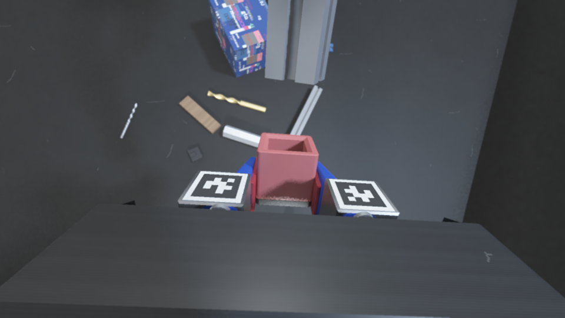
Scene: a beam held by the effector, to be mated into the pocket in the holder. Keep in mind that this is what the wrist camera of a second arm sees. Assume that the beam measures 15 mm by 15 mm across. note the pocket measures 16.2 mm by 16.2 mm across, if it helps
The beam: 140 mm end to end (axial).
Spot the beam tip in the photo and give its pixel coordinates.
(296, 78)
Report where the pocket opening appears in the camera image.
(287, 142)
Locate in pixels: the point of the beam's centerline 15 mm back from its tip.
(302, 23)
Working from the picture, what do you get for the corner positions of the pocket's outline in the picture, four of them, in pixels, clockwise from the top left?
(268, 135), (304, 137), (308, 150), (267, 148)
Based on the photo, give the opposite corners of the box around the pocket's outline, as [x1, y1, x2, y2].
[267, 135, 308, 150]
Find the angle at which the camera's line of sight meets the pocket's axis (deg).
71 degrees
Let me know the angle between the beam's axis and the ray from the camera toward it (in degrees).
83 degrees
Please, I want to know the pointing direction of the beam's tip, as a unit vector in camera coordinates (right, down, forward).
[-0.08, 0.88, 0.46]
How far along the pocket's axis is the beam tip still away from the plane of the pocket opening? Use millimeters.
26.5 mm
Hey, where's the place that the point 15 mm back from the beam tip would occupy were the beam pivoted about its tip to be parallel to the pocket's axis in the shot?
(301, 23)
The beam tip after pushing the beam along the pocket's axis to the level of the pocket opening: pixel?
(289, 155)
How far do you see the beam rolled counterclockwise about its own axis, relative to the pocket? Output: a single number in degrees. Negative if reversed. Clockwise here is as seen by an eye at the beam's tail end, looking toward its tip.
-21
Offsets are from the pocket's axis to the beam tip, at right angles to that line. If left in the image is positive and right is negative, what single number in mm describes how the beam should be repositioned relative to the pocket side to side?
+1.2 mm
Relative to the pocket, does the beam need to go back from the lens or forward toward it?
Back from the lens, 13.8 mm.
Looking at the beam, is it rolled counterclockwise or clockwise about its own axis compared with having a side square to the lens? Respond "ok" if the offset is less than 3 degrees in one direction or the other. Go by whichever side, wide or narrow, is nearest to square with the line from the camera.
clockwise
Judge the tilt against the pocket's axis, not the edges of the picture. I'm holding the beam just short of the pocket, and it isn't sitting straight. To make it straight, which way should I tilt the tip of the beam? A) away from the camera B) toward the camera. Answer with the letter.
B
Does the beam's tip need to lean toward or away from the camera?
It needs to lean toward the camera.
